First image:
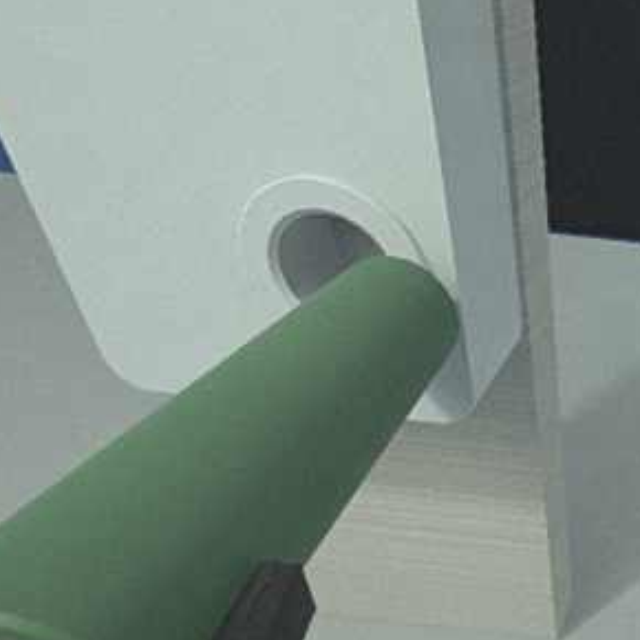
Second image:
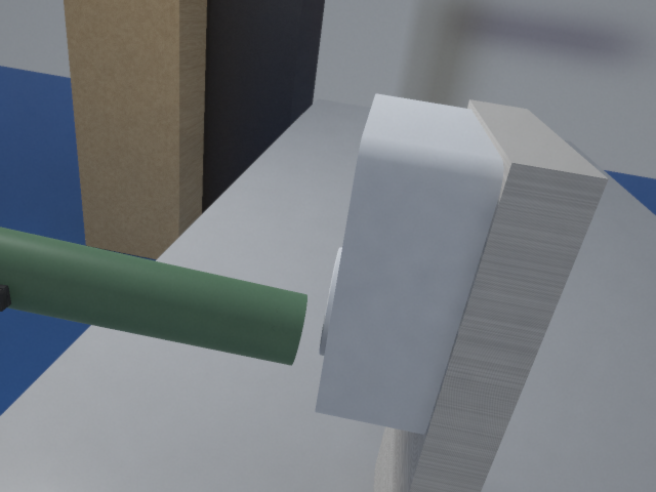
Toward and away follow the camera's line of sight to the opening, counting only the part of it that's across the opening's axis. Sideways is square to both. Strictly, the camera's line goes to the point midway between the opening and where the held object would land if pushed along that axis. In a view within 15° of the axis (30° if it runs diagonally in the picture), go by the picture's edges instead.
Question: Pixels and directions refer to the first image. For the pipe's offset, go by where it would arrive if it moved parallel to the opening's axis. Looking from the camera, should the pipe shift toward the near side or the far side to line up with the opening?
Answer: Far side
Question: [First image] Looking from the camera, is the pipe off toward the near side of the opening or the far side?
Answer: Near side
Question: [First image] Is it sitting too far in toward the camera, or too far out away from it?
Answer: Too far in toward the camera
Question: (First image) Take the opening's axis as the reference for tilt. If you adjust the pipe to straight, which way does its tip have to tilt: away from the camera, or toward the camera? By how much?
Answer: Toward the camera, 10 degrees
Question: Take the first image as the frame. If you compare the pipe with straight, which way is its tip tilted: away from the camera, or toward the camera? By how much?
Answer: Away from the camera, 10 degrees
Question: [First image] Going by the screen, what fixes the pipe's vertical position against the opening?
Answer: Bring it higher
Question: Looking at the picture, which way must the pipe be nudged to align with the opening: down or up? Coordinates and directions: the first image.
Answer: Up
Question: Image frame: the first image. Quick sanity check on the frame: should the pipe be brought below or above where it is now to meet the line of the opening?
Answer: Above
